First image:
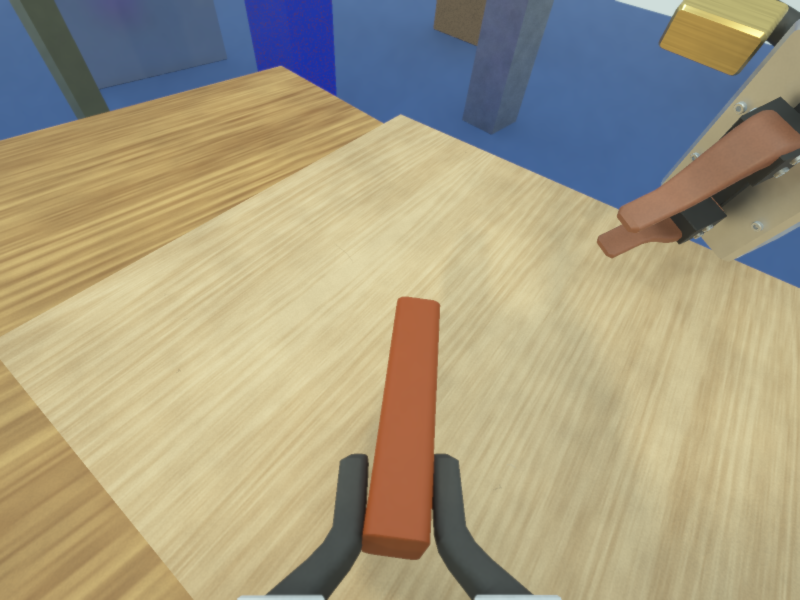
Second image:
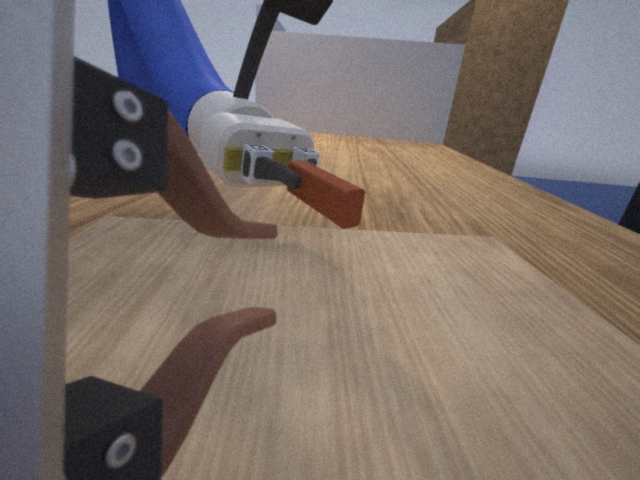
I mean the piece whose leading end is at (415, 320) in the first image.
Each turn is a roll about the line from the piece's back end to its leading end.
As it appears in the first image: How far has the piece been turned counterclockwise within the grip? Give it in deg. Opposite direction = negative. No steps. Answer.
-5
